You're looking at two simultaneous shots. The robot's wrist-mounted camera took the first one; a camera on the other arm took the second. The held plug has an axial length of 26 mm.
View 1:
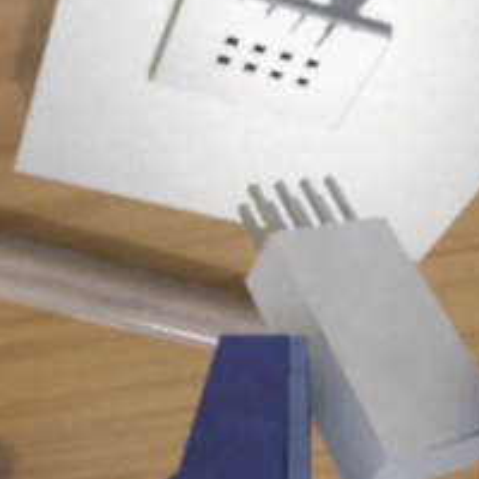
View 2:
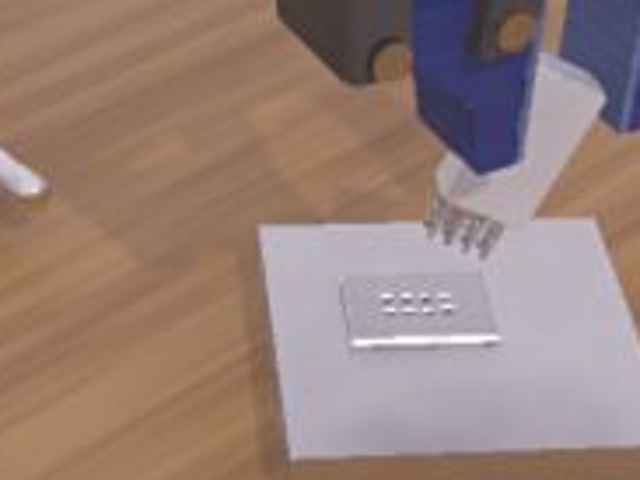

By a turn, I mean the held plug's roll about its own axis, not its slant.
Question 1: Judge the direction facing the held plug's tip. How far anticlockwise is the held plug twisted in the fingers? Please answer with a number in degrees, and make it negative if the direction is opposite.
25.3

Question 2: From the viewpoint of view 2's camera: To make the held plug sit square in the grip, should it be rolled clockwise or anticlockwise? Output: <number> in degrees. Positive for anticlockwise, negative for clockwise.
25.3

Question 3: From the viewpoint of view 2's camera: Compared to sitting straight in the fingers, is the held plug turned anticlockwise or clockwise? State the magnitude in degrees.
Clockwise, 25.3°

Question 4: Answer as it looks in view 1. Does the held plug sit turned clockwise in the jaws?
Yes
